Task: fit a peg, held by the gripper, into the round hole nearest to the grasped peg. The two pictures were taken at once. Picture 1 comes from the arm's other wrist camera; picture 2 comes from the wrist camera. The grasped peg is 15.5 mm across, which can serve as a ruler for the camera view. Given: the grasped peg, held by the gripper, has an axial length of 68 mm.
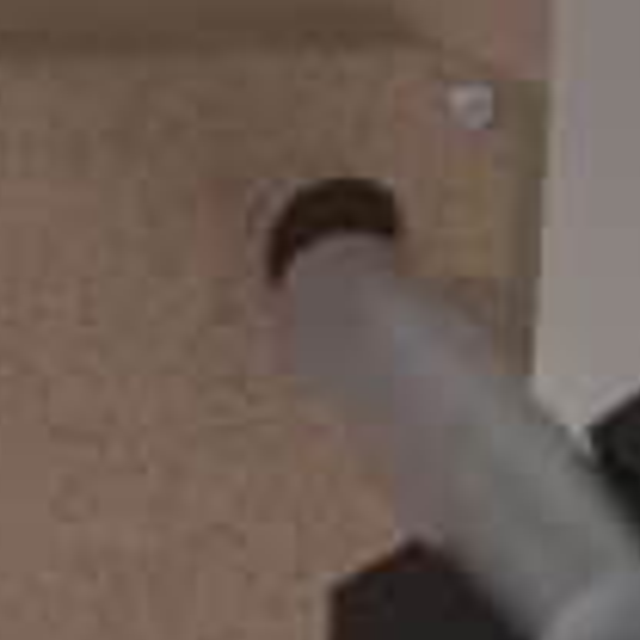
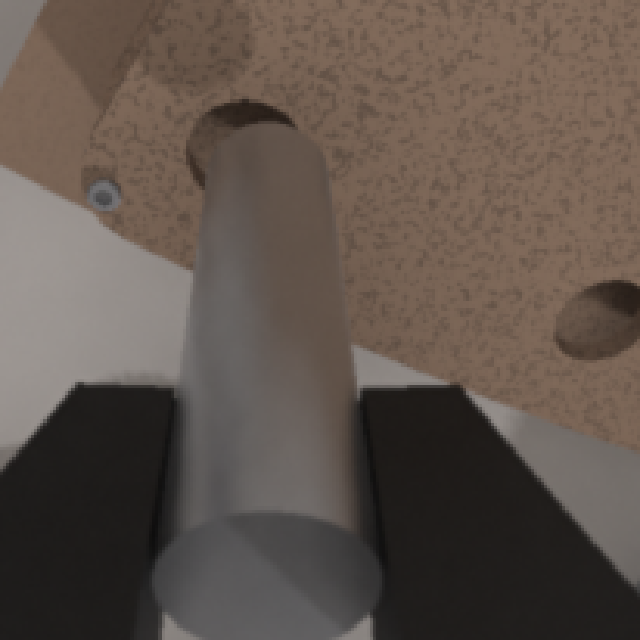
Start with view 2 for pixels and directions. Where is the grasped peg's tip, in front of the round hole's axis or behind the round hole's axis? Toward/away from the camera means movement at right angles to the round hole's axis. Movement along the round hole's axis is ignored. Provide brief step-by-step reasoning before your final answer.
View 2: leading end at (267, 178), round hole at (244, 153)
View 1: leading end at (345, 306), round hole at (340, 251)
Let g be the gap along the axis, d the offset away from view 2's camera, and s the offset to the right in view 2
s ≈ 3.0 mm
In view 2 it looks 3.1 mm out along the axis: 0.46 g + 0.89 d - 0.02 s = 3.1
In view 1 it looks 4.4 mm out along the axis: 0.41 g - 0.89 d - 0.19 s = 4.4
Solving: g = 9.3 mm, d = -1.3 mm
Answer: in front
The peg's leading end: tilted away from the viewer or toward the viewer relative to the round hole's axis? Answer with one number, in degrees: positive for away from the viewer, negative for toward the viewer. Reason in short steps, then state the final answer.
Leading end at (267, 178)
50 mm back along its center line: (267, 431)
If it were straight, that would be at (273, 458)
The difference has a component of 26.4 px toward the viewer
At about 8.34 px/mm, that's 26.4 / 8.34 = 3.2 mm
Its tail end leans asin(3.2 / 50) = 4° that way, so its leading end points away from the viewer
Answer: 4
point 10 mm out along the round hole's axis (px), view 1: (367, 281)
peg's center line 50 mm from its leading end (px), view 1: (537, 542)
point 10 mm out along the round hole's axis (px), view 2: (244, 189)
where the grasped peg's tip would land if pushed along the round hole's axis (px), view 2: (267, 145)
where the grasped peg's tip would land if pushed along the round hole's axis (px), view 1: (321, 276)
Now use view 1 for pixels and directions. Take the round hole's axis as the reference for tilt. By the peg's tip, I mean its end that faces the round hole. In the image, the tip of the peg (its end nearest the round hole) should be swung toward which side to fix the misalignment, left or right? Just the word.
right
